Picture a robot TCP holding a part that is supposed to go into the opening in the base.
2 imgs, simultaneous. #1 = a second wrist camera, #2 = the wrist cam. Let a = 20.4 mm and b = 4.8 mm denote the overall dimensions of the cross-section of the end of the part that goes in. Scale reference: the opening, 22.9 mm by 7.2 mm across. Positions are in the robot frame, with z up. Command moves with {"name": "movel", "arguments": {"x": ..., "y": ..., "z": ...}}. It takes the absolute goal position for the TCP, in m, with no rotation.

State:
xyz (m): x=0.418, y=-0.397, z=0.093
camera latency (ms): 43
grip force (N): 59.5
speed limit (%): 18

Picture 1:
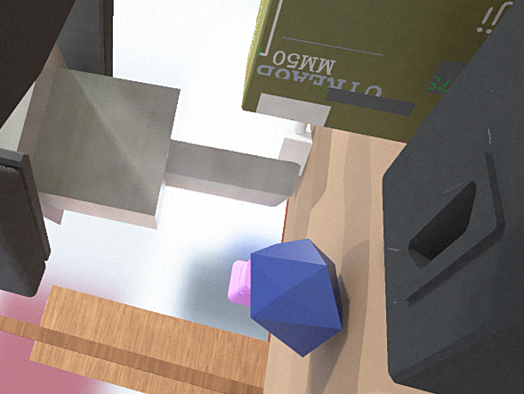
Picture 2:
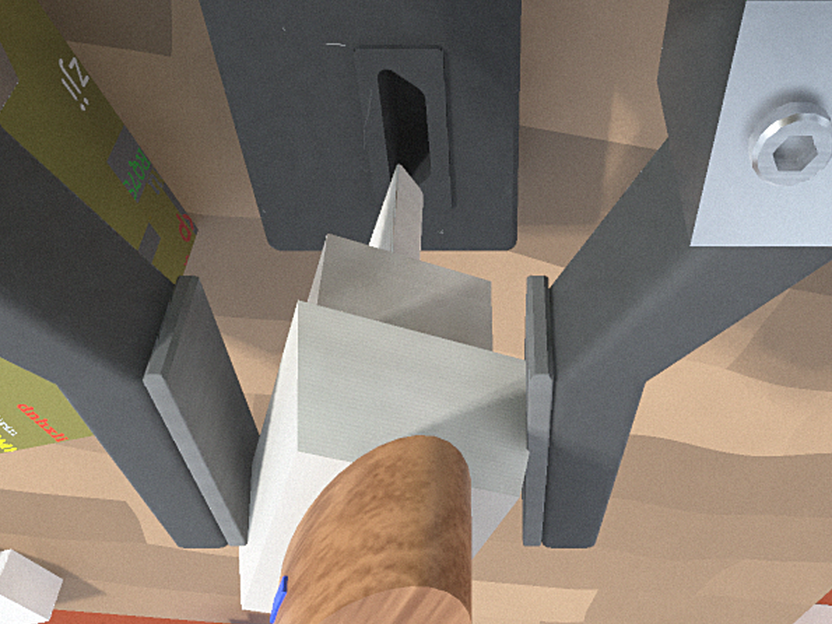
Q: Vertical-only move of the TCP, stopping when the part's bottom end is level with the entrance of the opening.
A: {"name": "movel", "arguments": {"x": 0.418, "y": -0.397, "z": 0.067}}

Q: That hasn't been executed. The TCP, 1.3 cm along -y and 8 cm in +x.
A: {"name": "movel", "arguments": {"x": 0.498, "y": -0.410, "z": 0.093}}
